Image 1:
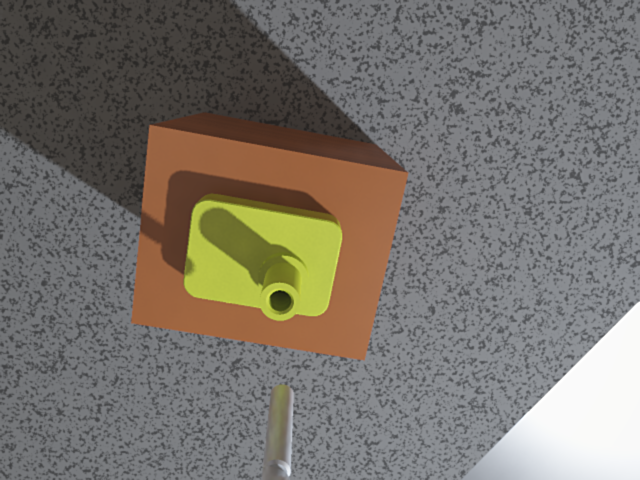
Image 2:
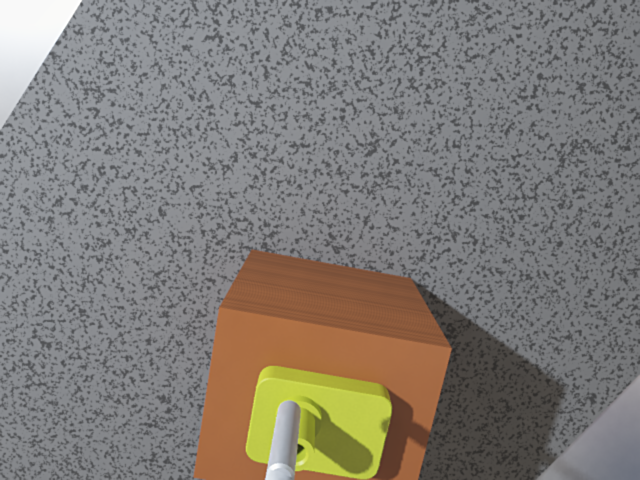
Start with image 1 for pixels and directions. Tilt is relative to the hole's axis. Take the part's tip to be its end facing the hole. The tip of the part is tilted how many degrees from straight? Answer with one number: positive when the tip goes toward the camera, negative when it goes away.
+1.9°
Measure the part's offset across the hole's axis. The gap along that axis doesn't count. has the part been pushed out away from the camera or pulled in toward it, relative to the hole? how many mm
pushed out away from the camera, 19.7 mm
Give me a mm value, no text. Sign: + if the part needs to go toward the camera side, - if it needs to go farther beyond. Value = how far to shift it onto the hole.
19.7
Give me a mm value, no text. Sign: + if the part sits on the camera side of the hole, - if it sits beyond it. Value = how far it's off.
-19.7
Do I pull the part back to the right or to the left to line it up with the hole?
left
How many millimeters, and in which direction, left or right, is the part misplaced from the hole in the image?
3.3 mm, right
